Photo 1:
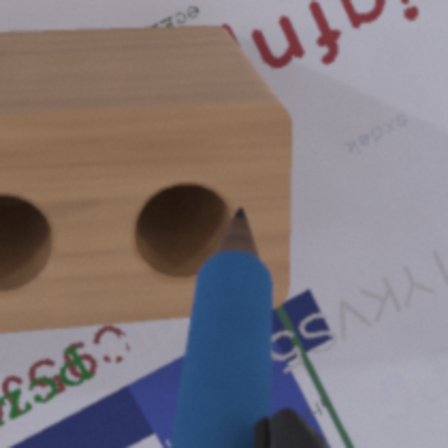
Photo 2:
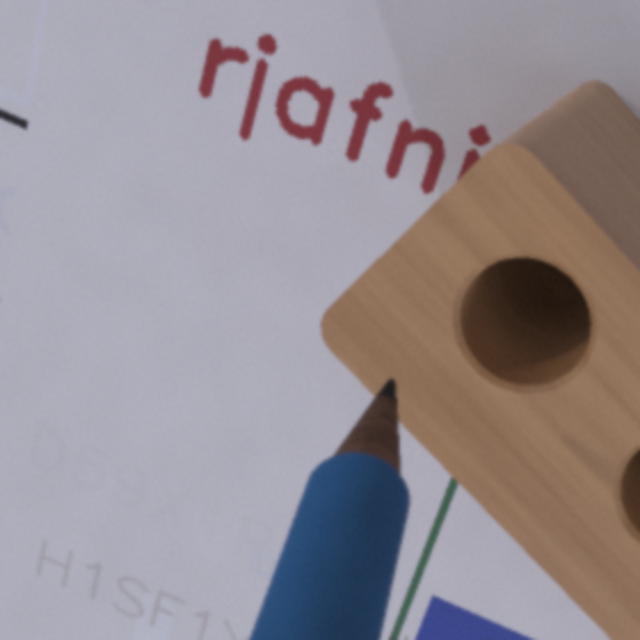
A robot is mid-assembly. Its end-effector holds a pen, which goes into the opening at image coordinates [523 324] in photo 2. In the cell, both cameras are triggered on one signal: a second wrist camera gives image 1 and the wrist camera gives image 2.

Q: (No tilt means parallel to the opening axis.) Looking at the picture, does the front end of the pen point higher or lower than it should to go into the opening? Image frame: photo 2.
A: higher
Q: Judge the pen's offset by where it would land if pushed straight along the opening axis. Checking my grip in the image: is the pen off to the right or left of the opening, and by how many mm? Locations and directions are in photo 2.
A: Left, 12 mm
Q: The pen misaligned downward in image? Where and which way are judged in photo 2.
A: Yes
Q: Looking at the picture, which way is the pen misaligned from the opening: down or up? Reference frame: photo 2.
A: Down
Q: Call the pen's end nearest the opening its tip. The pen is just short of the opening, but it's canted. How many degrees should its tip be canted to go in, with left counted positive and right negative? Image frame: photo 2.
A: -10°
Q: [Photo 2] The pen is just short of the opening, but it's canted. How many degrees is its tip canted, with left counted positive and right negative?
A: +10°
